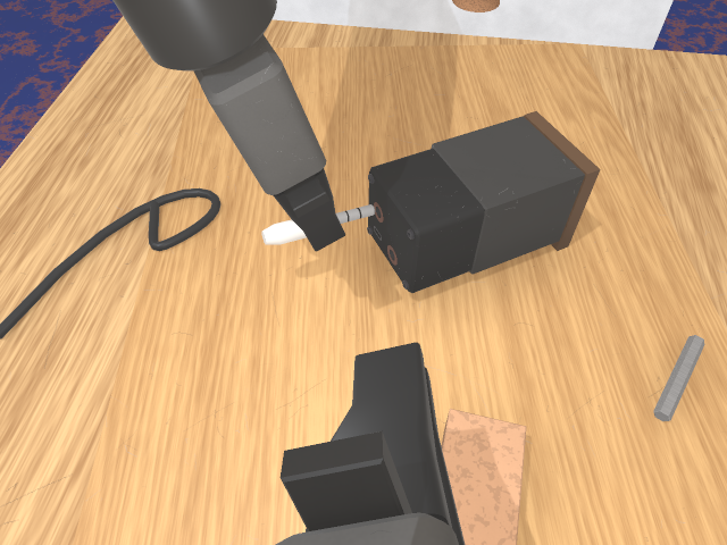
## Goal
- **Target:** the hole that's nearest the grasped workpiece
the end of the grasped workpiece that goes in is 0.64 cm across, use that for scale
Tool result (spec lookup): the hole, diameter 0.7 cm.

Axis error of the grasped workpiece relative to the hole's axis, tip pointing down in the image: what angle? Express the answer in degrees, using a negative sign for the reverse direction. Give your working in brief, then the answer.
Tip at (373, 209)
50 mm back along its center line: (290, 230)
If it were straight, that would be at (291, 236)
The difference has a component of 5.7 px up in the image
At about 1.84 px/mm, that's 5.7 / 1.84 = 3.1 mm
Its rear end leans asin(3.1 / 50) = 4° that way, so its tip points down in the image
Final answer: 4
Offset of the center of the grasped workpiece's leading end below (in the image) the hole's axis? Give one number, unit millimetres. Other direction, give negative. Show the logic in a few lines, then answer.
Tip at (373, 209), hole at (378, 212)
Gap along the axis ≈ 2.4 mm
Pushed straight in, it lands at (377, 208)
Its miss has a component of 4.3 px up in the image
Scale that way ≈ 1.75 px/mm
Offset = 4.3 / 1.75 = 2.5 mm
Final answer: -2.5
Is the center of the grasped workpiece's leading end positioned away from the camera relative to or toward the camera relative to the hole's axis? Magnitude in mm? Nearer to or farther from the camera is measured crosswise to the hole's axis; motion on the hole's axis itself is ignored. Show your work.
Tip at (373, 209), hole at (378, 212)
Gap along the axis ≈ 2.4 mm
Pushed straight in, it lands at (377, 208)
Its miss has a component of 0.3 px toward the camera
Scale that way ≈ 0.58 px/mm
Offset = 0.3 / 0.58 = 0.5 mm
Final answer: 0.5 mm toward
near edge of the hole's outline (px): (380, 211)
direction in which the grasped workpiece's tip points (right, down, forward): [0.91, -0.27, 0.33]
